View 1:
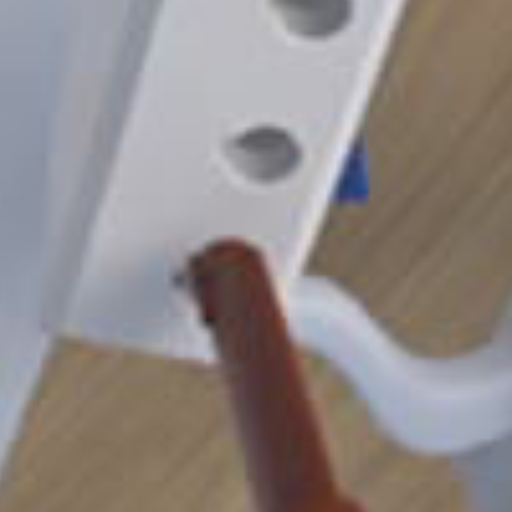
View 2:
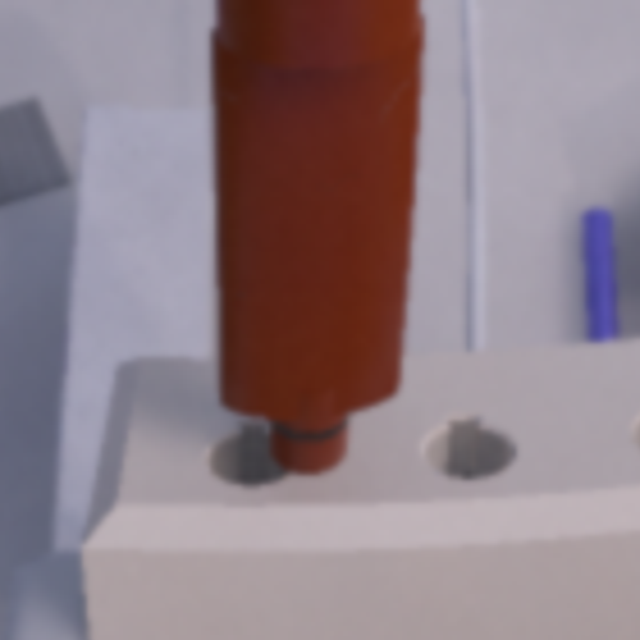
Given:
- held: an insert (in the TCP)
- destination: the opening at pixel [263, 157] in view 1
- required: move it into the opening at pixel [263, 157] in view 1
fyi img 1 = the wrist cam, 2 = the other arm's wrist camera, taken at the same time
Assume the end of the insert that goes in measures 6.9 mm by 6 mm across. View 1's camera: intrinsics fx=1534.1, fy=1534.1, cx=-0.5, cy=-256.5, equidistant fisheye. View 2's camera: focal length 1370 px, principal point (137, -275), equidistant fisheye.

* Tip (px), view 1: (226, 259)
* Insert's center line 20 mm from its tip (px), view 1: (266, 400)
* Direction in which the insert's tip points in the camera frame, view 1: [-0.06, -0.34, 0.94]
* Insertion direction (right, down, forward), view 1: [0.08, -0.32, 0.94]
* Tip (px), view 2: (308, 448)
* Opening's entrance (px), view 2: (468, 449)
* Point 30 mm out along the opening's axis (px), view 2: (493, 96)
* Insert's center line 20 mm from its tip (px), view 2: (314, 248)
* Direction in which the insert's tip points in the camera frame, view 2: [0.05, 0.96, 0.29]
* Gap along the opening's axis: 1 mm
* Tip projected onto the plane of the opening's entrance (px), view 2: (308, 454)
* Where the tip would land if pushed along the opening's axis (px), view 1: (225, 255)

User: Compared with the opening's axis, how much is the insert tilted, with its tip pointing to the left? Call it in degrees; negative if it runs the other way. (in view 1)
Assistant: 8

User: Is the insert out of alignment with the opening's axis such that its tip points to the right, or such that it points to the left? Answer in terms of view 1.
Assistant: Left

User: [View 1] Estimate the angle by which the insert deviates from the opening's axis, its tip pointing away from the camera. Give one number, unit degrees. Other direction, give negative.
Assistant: -2

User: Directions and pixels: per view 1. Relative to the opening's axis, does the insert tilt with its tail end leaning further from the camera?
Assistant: Yes

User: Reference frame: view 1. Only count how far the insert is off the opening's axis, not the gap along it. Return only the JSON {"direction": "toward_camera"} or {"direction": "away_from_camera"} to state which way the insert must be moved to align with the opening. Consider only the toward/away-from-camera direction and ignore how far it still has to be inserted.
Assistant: {"direction": "toward_camera"}

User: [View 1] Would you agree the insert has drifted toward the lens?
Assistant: No

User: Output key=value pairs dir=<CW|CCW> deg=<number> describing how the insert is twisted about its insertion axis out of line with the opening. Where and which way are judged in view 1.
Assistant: dir=CCW deg=6

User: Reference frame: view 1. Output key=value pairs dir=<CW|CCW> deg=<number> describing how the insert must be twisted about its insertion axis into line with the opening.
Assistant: dir=CW deg=6
